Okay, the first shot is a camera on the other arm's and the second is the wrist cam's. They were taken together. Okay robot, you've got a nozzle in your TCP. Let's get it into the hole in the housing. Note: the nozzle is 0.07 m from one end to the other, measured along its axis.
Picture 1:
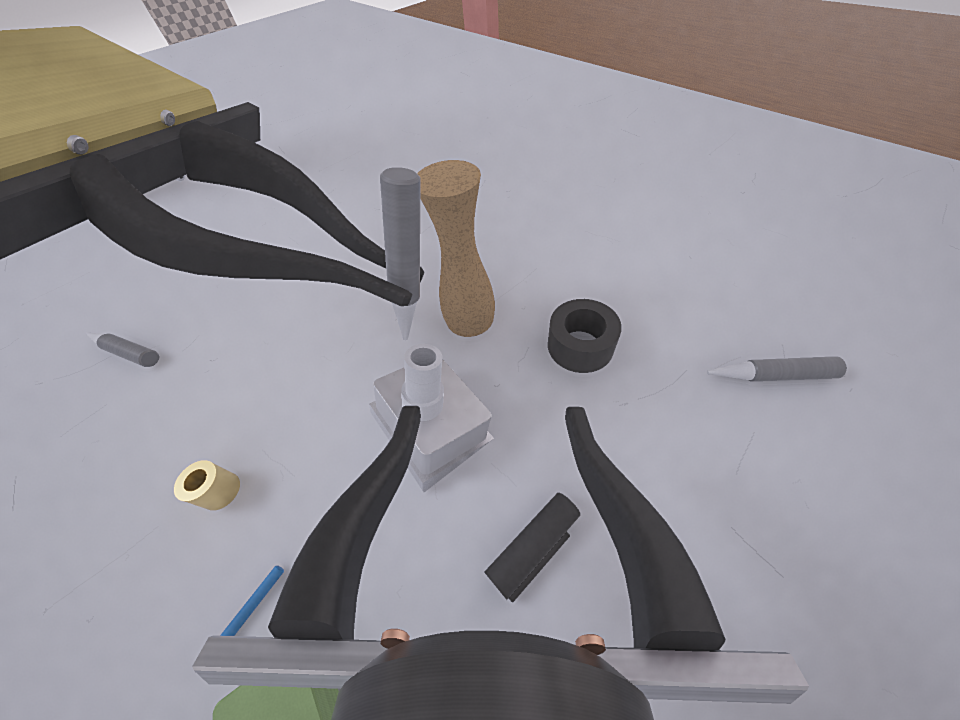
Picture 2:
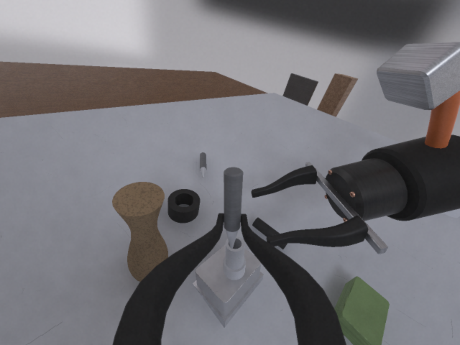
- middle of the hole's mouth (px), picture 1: (423, 356)
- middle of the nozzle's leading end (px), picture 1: (405, 338)
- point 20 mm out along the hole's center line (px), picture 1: (424, 322)
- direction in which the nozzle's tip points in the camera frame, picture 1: [-0.12, 0.69, 0.71]
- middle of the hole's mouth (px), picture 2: (235, 243)
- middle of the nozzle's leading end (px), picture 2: (231, 247)
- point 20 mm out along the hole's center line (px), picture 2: (235, 226)
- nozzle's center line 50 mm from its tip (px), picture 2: (232, 196)
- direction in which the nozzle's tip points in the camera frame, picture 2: [-0.01, 0.89, 0.46]
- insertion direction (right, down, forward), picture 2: [-0.01, 0.89, 0.46]
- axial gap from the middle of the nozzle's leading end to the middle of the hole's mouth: 5.7 mm
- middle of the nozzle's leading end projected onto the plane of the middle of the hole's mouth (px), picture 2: (231, 252)
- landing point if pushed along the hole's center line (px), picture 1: (405, 347)
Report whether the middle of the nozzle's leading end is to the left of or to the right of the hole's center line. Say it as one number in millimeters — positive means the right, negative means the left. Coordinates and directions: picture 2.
-2.9
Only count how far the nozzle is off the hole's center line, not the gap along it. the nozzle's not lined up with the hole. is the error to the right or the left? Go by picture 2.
to the left
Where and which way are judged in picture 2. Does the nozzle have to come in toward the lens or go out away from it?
out
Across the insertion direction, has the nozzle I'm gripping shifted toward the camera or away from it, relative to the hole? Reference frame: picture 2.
It has shifted toward the camera.
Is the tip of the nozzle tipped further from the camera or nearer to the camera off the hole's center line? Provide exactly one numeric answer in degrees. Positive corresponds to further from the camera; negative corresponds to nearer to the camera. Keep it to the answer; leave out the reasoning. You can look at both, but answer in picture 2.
0
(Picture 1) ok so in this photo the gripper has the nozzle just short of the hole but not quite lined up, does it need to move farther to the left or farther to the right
farther to the right
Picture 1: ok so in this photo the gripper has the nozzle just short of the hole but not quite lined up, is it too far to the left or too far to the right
too far to the left
